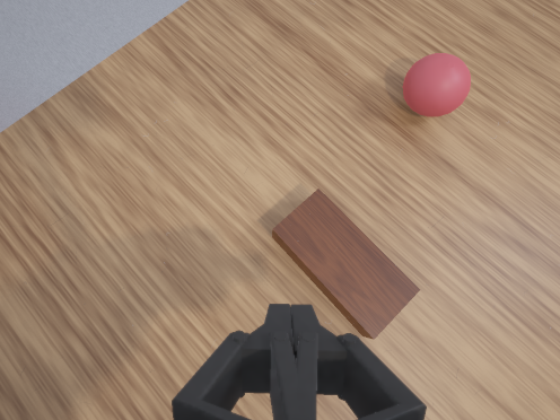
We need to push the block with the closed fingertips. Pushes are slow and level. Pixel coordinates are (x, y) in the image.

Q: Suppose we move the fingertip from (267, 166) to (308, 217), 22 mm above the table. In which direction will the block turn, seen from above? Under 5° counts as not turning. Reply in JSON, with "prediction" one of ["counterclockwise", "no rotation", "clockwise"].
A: {"prediction": "no rotation"}
